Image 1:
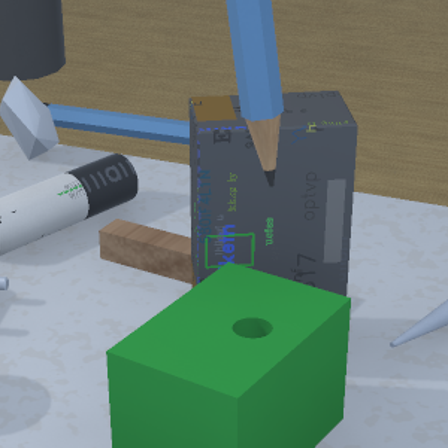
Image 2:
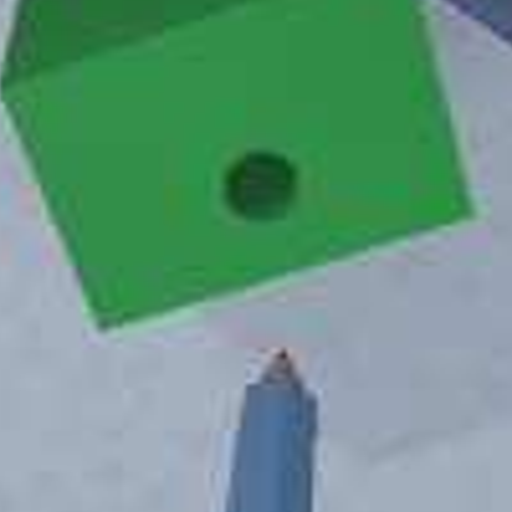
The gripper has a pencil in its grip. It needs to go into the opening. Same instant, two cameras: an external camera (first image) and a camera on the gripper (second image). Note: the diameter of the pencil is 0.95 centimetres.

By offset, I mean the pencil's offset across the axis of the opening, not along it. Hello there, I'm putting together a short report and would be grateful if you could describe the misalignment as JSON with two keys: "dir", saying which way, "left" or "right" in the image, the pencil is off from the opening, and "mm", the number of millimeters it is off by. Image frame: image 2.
{"dir": "right", "mm": 1.5}
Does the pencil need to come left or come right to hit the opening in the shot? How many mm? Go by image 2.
Left, 1.5 mm
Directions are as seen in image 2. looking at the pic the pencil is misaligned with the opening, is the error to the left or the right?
to the right
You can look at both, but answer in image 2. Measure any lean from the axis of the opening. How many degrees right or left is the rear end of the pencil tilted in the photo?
4° left.
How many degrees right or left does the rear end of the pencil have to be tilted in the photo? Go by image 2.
4° right.
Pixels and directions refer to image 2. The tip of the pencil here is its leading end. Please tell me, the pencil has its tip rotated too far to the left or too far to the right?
Too far to the right.
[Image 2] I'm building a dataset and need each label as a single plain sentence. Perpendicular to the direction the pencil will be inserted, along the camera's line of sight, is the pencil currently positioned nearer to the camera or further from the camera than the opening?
It is positioned further from the camera.
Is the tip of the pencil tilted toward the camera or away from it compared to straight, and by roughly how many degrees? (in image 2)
Away from the camera, 8°
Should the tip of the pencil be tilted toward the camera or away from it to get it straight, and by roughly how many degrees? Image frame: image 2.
Toward the camera, 8°
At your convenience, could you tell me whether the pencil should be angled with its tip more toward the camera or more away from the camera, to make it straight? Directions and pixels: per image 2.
Toward
